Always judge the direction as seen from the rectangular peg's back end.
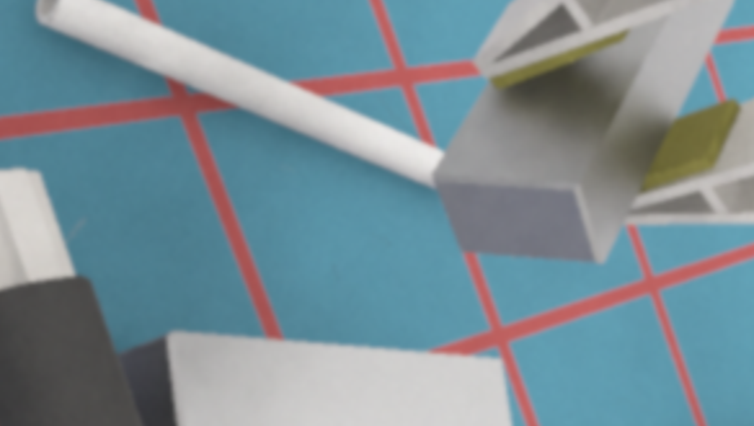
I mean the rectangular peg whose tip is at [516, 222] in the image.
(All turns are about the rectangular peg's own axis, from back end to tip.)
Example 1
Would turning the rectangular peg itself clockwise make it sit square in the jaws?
yes
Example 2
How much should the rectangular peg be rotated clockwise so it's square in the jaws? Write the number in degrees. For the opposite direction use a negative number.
23
